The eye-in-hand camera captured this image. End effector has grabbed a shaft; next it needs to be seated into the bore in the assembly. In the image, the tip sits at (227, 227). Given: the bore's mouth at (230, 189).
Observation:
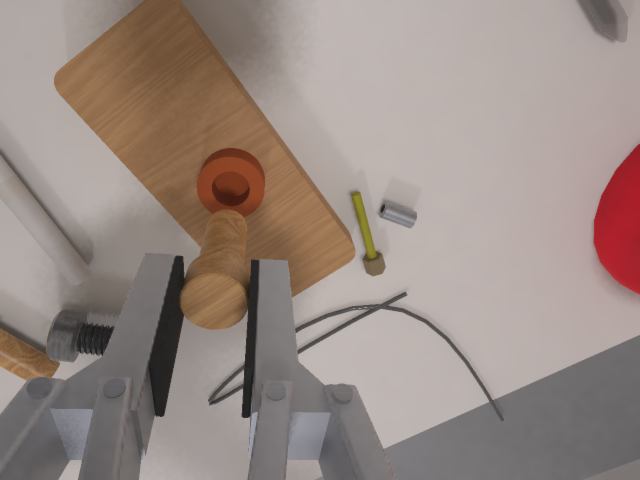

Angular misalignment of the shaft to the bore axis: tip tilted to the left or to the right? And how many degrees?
0 degrees
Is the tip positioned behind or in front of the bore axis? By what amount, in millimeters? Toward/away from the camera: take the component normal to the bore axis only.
behind, 8 mm
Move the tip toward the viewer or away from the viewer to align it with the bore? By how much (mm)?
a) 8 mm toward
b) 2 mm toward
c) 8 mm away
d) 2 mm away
a
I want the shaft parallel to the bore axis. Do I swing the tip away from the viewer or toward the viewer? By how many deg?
0 degrees
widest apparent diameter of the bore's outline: 38 px
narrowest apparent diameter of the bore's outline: 35 px
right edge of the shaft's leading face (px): (246, 230)
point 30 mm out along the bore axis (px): (225, 220)
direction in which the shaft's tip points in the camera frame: [-0.09, -0.46, 0.89]
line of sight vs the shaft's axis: 27 degrees
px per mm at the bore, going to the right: 2.5
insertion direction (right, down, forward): [-0.09, -0.46, 0.89]
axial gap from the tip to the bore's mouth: 19 mm
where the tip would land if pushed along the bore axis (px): (230, 206)
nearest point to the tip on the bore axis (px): (227, 208)
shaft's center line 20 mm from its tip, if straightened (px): (222, 253)
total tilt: 0 degrees
